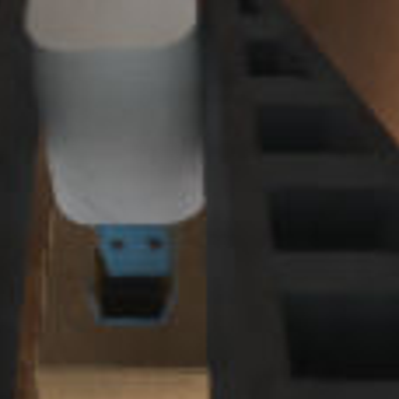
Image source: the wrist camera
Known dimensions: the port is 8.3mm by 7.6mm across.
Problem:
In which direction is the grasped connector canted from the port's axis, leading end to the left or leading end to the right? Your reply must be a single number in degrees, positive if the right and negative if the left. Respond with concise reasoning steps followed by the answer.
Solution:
Leading end at x=140, y=241
30 mm back along its center line: x=116, y=34
If it were straight, that would be at x=141, y=36
The difference has a component of 24.2 px to the left
At about 12.73 px/mm, that's 24.2 / 12.73 = 1.9 mm
Its tail end leans asin(1.9 / 30) = 4° that way, so its leading end points to the right
So: 4

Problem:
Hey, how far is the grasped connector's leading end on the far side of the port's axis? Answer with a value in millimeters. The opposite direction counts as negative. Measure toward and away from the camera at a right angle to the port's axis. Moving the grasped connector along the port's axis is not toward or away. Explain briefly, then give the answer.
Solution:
Leading end at x=140, y=241, port at x=132, y=283
Gap along the axis ≈ 7.7 mm
Pushed straight in, it lands at x=140, y=281
Its miss has a component of 1.9 px further from the camera
Scale that way ≈ 9.22 px/mm
Offset = 1.9 / 9.22 = 0.2 mm
So: 0.2

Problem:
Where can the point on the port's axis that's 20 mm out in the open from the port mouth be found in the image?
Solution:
x=131, y=170

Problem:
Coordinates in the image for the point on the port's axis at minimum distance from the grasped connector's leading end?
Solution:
x=131, y=243
